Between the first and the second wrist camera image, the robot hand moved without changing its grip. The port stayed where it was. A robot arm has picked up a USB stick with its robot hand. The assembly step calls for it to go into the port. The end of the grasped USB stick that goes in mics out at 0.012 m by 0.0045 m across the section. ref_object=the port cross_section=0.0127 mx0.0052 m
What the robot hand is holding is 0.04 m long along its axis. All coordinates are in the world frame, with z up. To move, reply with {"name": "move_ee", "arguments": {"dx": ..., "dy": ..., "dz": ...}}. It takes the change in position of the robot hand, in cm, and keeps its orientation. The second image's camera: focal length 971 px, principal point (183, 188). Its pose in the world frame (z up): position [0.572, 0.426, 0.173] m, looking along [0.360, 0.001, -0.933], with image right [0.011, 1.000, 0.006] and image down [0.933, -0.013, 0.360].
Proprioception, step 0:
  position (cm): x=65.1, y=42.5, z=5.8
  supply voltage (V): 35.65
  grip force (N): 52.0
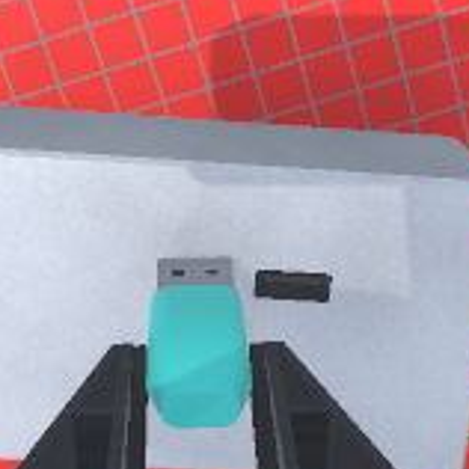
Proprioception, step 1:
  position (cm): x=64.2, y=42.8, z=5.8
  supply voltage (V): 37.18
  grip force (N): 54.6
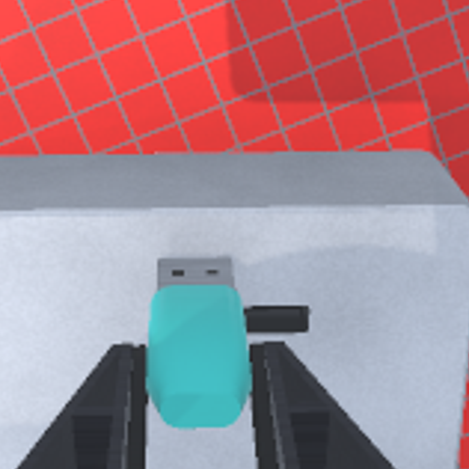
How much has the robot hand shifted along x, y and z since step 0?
x=-0.9, y=0.3, z=0.0
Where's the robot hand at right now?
x=64.2, y=42.8, z=5.8
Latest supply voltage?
37.18 V
